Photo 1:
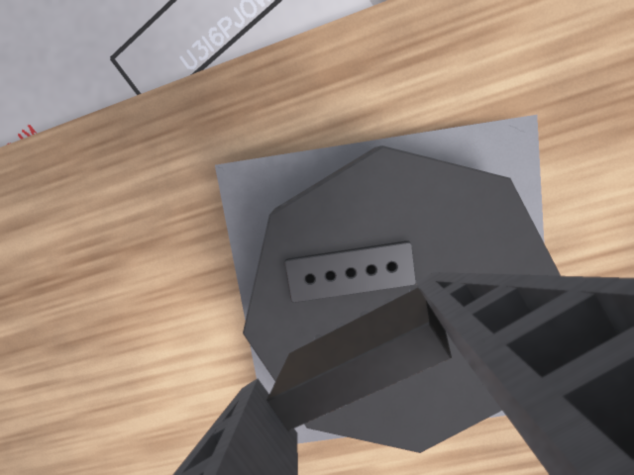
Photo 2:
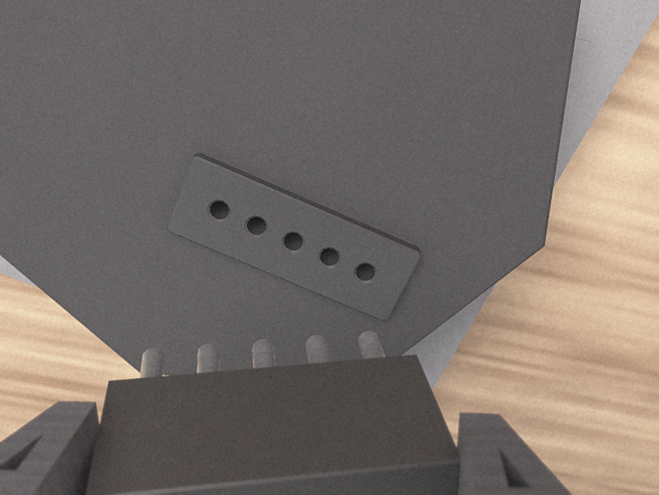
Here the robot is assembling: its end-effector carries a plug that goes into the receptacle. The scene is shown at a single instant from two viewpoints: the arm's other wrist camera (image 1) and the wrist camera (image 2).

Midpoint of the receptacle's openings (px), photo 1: (350, 273)
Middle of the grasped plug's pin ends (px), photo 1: (365, 316)
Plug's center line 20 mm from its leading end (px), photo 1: (358, 351)
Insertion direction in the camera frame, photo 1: [0.00, -0.18, 0.98]
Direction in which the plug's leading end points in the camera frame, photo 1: [0.19, -0.25, 0.95]
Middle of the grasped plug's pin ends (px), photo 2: (262, 348)
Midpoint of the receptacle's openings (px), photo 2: (293, 242)
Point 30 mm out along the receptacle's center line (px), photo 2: (274, 314)
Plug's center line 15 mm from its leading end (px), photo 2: (269, 411)
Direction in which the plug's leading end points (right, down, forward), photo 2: [-0.14, -0.44, 0.89]
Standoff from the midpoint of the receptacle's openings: 43 mm
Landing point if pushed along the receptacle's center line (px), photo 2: (291, 236)
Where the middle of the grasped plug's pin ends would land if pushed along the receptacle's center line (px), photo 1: (352, 275)
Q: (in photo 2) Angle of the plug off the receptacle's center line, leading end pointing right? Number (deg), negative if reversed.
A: -11
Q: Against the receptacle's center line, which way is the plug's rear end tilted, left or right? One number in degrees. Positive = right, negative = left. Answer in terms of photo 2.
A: 11
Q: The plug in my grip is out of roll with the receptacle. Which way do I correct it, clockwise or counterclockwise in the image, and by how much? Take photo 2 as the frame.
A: Clockwise, by 24°.
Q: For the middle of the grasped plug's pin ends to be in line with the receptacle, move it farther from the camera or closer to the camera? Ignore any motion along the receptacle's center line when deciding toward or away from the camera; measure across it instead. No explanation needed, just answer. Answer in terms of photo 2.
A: Farther
